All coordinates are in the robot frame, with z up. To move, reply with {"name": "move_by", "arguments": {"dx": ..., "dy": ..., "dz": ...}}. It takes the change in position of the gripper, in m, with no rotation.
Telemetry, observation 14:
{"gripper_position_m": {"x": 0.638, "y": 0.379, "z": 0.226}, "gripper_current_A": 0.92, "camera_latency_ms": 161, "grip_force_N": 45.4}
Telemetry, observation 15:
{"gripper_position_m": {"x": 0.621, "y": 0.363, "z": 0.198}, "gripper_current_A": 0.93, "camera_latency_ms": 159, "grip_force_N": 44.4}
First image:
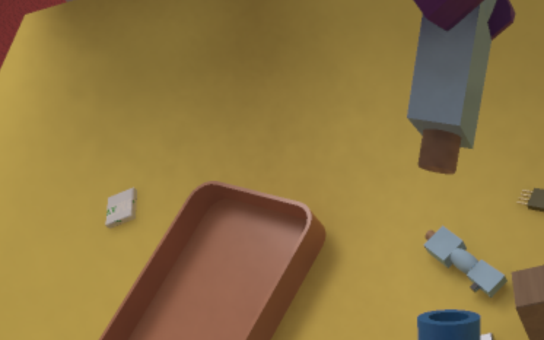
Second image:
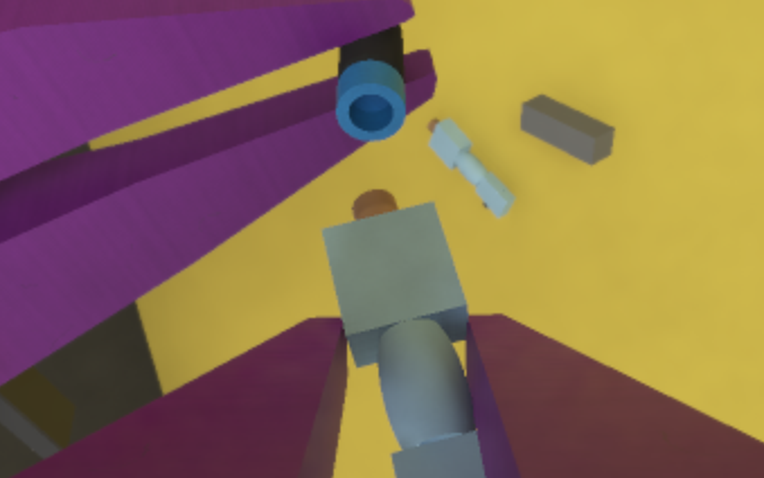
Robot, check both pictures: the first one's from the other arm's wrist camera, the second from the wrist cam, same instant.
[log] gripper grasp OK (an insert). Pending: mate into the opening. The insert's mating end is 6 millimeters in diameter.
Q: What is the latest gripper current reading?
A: 0.93 A
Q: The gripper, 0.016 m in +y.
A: {"name": "move_by", "arguments": {"dx": 0.000, "dy": 0.016, "dz": 0.000}}
